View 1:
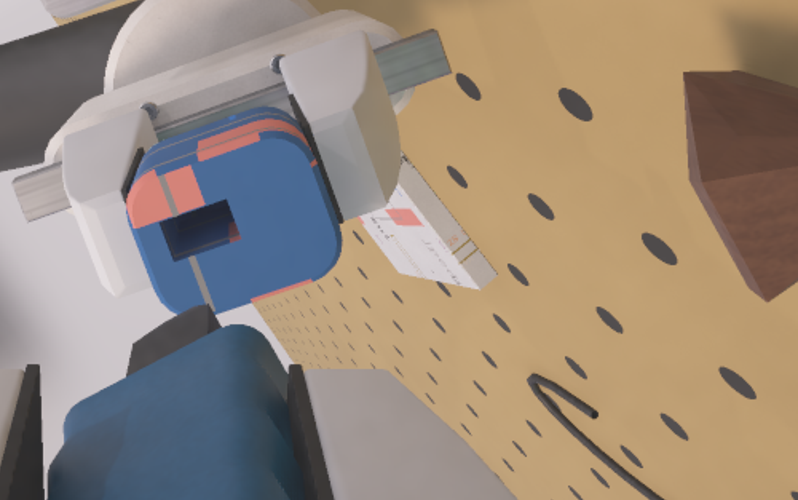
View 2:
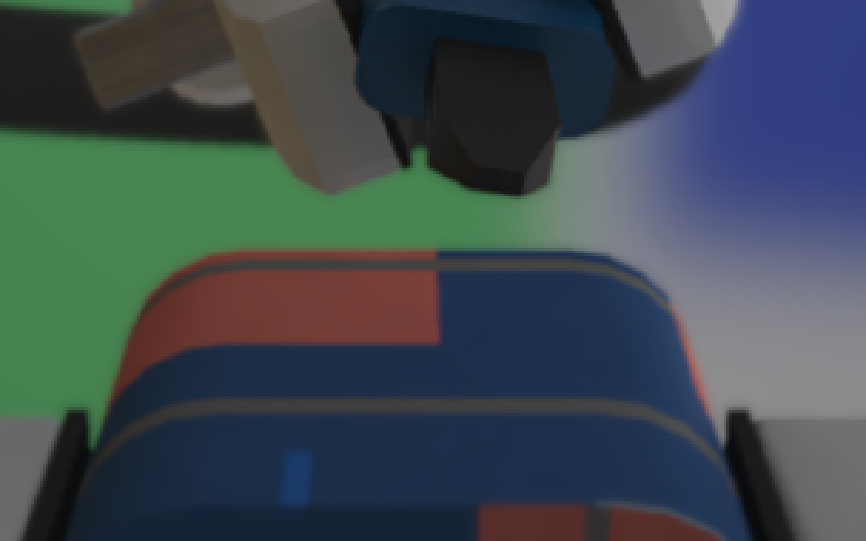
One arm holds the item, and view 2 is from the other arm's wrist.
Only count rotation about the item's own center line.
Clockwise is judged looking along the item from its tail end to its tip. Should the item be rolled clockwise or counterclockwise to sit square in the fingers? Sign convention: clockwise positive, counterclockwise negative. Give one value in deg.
30
